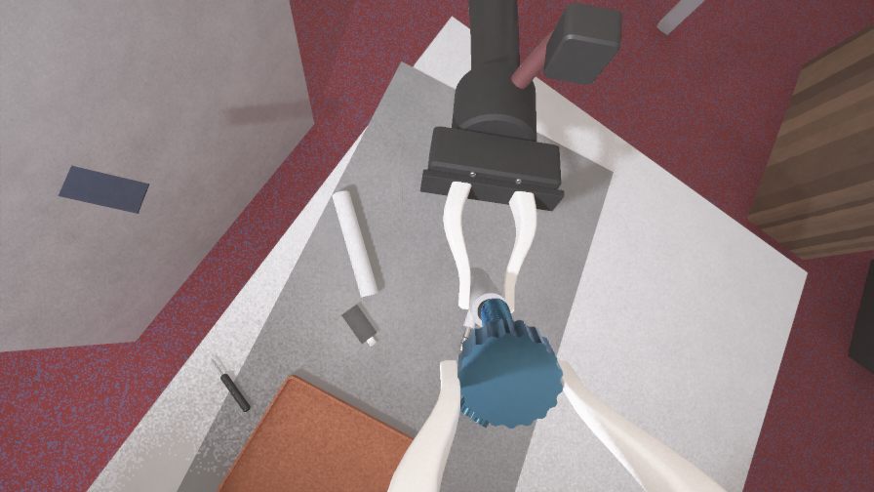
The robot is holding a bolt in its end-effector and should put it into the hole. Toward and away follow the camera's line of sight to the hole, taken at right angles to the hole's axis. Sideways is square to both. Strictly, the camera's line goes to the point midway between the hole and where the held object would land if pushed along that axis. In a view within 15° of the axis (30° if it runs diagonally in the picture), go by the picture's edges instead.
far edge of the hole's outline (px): [496, 321]
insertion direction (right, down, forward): [-0.05, -0.21, 0.98]
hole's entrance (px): [490, 311]
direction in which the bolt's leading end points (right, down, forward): [0.08, -0.22, 0.97]
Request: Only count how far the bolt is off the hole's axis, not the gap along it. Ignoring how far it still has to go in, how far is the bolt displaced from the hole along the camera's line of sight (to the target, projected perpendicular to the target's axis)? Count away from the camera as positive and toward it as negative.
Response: -9.3 mm
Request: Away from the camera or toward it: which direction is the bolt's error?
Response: Toward the camera.
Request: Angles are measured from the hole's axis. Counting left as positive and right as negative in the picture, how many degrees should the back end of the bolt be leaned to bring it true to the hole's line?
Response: -6.4°
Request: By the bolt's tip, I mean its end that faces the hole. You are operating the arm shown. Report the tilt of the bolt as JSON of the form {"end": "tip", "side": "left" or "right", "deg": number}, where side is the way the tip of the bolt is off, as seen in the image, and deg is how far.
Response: {"end": "tip", "side": "right", "deg": 6.4}
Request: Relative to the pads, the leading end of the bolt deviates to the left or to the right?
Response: right
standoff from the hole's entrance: 24.3 mm
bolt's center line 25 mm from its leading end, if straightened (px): [505, 329]
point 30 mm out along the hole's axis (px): [500, 330]
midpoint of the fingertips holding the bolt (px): [503, 363]
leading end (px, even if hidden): [495, 310]
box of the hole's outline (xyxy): [477, 298, 503, 323]
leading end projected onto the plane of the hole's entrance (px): [487, 296]
